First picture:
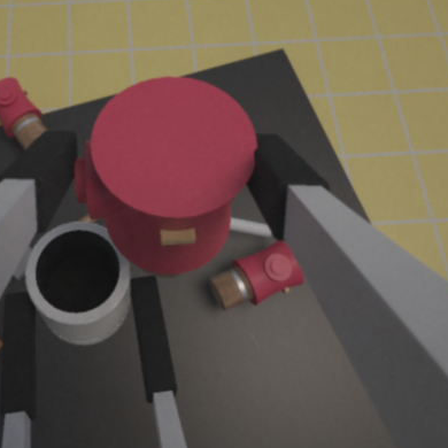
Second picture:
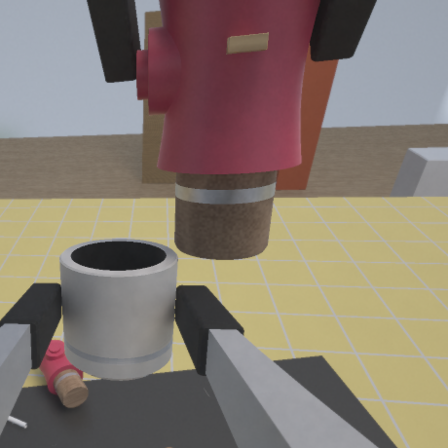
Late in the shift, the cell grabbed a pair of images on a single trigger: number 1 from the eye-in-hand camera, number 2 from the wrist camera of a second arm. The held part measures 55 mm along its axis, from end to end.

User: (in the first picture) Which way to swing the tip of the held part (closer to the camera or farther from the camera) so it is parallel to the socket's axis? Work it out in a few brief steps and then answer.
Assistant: If it were straight, the held part would be seen about 22° from end-on
It's seen about 20° from end-on
Its back end leans 22 - 20 = 2° closer to the camera, so its tip points farther from the camera
Final answer: closer

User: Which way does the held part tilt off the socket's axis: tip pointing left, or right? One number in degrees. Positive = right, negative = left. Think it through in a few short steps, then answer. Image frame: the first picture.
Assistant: Tip at [164, 240]
50 mm back along its center line: [171, 154]
If it were straight, that would be at [178, 147]
The difference has a component of 8.0 px left
At about 4.85 px/mm, that's 8.0 / 4.85 = 1.6 mm
Its back end leans asin(1.6 / 50) = 2° that way, so its tip points right
Final answer: +2

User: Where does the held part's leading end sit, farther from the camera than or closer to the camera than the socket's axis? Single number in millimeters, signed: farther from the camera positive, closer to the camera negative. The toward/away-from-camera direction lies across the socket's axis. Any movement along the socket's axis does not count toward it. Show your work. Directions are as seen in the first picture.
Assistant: The first picture: tip at [164, 240], socket at [77, 269]
The second picture: tip at [219, 245], socket at [117, 254]
Let g be the gap along the axis, d the offset away from the first picture's camera, and s the offset to the right in the first picture
s ≈ 25.7 mm
In the first picture it looks 0.4 mm out along the axis: 0.33 g + 0.91 d - 0.25 s = 0.4
In the second picture it looks 2.2 mm out along the axis: 0.95 g + 0.31 d - 0.03 s = 2.2
Solving: g = 0.8 mm, d = 7.2 mm
Final answer: +7.2
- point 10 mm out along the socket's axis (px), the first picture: [74, 257]
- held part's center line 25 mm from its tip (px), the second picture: [226, 143]
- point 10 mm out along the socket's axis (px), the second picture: [118, 215]
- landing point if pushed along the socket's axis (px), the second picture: [219, 247]
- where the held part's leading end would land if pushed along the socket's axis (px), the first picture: [164, 241]
